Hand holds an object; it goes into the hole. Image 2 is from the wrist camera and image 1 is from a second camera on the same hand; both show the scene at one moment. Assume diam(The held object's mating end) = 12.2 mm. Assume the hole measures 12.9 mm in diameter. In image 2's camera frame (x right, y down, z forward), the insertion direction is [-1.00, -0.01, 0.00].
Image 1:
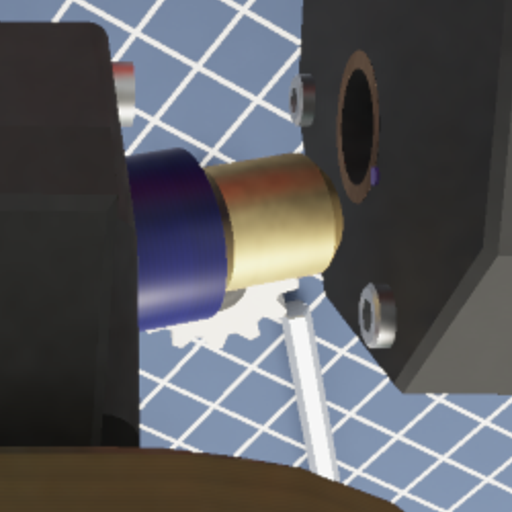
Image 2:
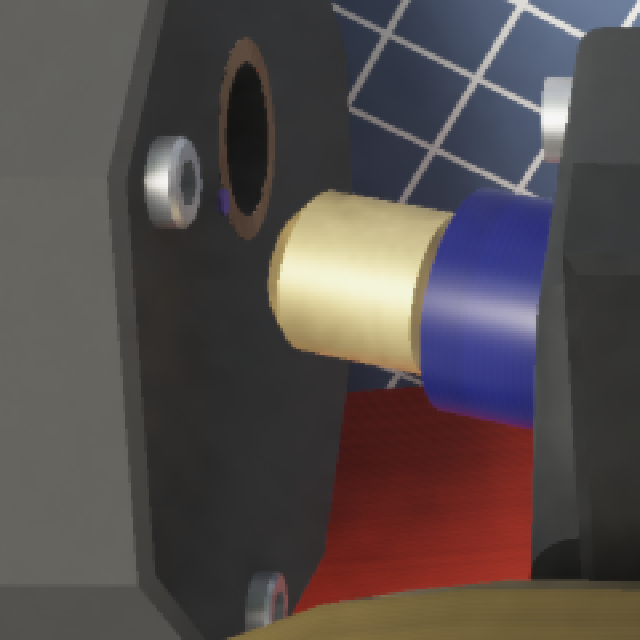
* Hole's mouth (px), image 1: [357, 127]
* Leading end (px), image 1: [320, 210]
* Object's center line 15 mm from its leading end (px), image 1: [180, 235]
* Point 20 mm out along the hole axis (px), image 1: [175, 126]
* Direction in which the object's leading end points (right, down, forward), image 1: [0.96, -0.15, 0.23]
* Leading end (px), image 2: [297, 266]
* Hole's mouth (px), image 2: [247, 139]
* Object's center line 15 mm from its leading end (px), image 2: [480, 301]
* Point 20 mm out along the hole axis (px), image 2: [487, 140]
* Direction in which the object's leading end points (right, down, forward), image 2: [-0.96, -0.17, 0.22]
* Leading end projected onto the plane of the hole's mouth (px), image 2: [199, 265]
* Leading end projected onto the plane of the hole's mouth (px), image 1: [395, 210]
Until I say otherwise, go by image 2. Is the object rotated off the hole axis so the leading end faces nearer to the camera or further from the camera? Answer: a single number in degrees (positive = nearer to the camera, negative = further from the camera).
-13
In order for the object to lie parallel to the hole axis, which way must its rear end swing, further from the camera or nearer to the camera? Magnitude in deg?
Further, 13°
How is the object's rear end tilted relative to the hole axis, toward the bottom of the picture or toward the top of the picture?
Down
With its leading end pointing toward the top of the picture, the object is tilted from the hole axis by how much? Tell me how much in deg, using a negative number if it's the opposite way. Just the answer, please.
9
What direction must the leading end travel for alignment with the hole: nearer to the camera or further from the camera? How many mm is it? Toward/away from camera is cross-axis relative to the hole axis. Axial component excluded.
Further, 12.9 mm
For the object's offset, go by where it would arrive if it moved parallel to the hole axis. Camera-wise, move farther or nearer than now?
Farther
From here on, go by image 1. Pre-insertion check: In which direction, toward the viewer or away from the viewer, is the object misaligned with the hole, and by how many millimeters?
Toward the viewer, 13.9 mm
